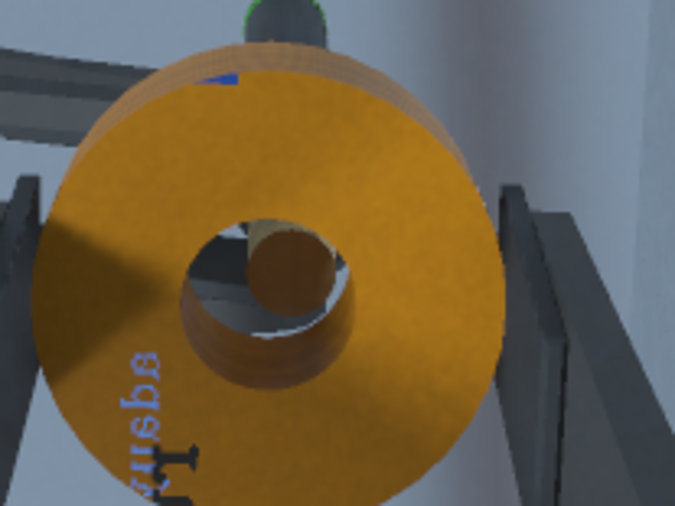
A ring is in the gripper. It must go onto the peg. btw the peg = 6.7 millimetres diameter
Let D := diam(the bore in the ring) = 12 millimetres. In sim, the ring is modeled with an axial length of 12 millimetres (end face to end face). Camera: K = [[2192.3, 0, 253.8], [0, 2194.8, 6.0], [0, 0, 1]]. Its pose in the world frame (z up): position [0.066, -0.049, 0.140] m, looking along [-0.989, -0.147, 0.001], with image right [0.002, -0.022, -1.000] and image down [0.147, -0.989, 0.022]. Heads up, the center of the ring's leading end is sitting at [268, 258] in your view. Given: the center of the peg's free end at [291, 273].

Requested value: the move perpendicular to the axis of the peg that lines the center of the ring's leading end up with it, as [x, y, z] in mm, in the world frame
[0.0, -1.9, -1.7]
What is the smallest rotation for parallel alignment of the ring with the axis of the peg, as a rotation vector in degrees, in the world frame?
[0, 0, 0]
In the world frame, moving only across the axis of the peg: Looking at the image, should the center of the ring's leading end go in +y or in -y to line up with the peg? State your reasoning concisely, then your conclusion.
Move right ≈ 1.7 mm, along [0.01, -0.01, -1.00]
Move away from the camera ≈ 1.9 mm, along [0.00, -1.00, 0.01]
y: 1.7 × -0.01 + 1.9 × -1.0 = -1.9 mm
=> -y
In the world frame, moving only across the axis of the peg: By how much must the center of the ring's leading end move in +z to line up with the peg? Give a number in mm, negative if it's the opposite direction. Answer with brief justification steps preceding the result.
Move right ≈ 1.7 mm, along [0.01, -0.01, -1.00]
Move away from the camera ≈ 1.9 mm, along [0.00, -1.00, 0.01]
z: 1.7 × -1.0 + 1.9 × 0.01 = -1.7 mm
=> -1.7
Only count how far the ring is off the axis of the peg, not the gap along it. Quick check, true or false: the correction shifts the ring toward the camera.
False
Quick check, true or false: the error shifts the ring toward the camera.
True
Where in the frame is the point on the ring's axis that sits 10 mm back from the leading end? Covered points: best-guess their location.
[268, 296]
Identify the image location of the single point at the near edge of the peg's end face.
[291, 229]
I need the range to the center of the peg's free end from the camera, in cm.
16.4 cm
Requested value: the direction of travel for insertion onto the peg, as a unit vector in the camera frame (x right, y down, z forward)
[0.01, -0.15, 0.99]
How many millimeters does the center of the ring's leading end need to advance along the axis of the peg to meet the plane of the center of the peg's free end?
2.9 mm
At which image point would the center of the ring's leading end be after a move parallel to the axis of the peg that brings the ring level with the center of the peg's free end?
[268, 248]
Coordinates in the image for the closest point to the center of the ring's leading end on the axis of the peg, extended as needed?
[291, 283]
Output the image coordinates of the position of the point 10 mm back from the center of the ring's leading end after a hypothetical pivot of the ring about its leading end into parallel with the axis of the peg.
[267, 296]
